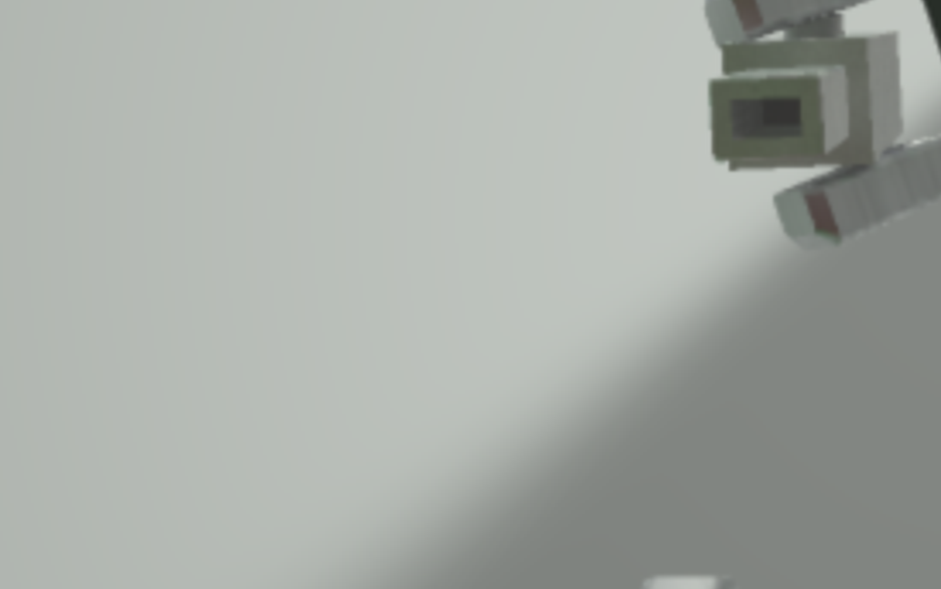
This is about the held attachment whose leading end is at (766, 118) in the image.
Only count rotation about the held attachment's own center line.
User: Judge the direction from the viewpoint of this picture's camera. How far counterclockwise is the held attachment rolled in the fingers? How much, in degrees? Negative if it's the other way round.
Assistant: -16
